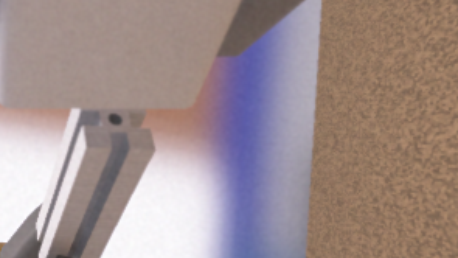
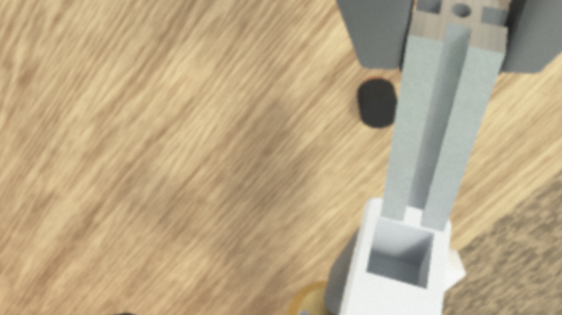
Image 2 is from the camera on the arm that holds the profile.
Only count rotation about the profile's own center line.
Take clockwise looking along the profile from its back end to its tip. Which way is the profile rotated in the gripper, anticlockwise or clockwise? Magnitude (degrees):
clockwise, 13°
